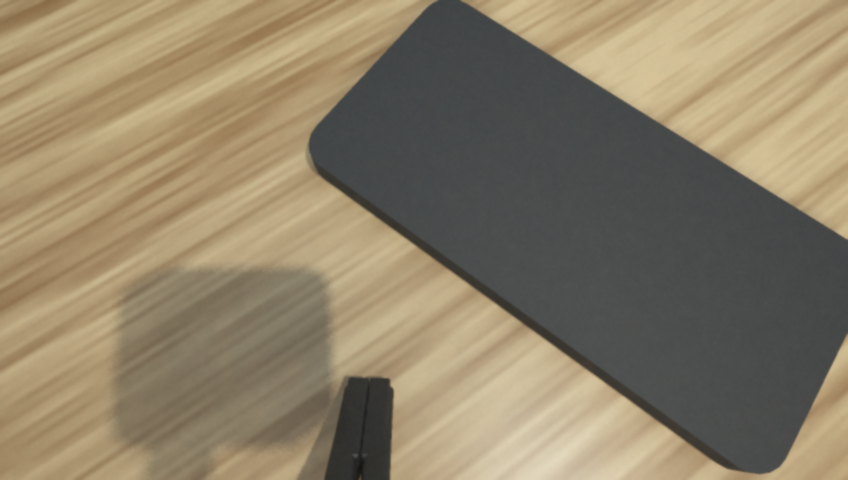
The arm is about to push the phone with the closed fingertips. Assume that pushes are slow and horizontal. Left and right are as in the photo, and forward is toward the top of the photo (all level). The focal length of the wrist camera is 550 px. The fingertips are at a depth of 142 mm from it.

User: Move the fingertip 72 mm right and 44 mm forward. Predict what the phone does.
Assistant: It slides, and turns counterclockwise by about 25° (seen from above).

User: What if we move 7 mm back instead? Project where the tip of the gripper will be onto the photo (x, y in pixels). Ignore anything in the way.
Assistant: (368, 417)

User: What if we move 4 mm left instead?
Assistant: (352, 388)
